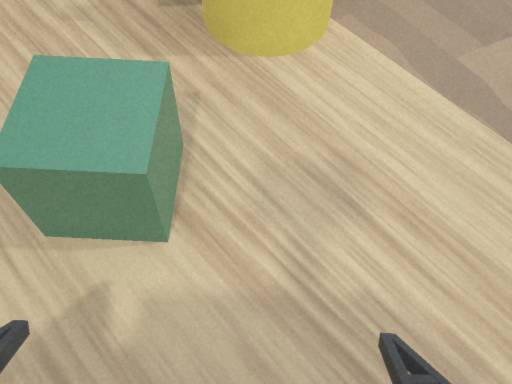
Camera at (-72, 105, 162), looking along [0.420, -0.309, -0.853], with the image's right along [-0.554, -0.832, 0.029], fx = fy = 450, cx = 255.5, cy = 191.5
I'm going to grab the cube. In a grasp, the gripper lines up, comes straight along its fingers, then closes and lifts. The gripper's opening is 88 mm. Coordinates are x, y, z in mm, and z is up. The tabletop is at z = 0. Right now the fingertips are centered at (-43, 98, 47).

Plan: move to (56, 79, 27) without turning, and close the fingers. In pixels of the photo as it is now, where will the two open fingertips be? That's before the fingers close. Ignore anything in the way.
(10, 101) and (234, 110)

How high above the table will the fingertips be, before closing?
27 mm

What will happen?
It's held firmly, and lifts cleanly.

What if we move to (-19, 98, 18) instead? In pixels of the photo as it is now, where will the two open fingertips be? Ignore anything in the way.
(38, 290) and (307, 300)

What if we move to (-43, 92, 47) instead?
(49, 315) and (394, 327)
